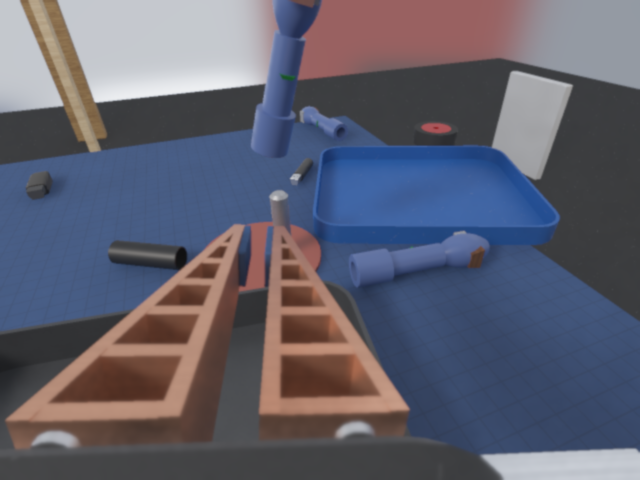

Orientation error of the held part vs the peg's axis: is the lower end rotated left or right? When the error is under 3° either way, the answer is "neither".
Left
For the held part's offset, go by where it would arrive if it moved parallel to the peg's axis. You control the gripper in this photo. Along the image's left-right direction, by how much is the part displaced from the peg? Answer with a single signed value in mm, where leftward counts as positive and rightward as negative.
+2.8 mm
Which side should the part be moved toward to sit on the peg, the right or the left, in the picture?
right
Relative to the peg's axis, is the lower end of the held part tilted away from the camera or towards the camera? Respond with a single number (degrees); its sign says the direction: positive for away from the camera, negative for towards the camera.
4
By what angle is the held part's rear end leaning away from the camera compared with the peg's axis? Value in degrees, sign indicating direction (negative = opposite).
-4
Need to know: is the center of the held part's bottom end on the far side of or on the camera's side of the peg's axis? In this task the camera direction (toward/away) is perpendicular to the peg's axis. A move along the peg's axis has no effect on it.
Camera's side
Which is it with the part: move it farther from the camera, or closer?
Move it farther from the camera, 6.6 mm.
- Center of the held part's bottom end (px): (269,149)
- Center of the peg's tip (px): (278,193)
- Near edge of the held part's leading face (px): (269,157)
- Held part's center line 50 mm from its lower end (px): (284,66)
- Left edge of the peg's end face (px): (272,193)
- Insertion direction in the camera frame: [0.02, 0.81, 0.58]
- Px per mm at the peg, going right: 1.4
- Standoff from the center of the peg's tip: 35.1 mm
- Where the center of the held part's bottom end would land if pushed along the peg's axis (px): (274,198)
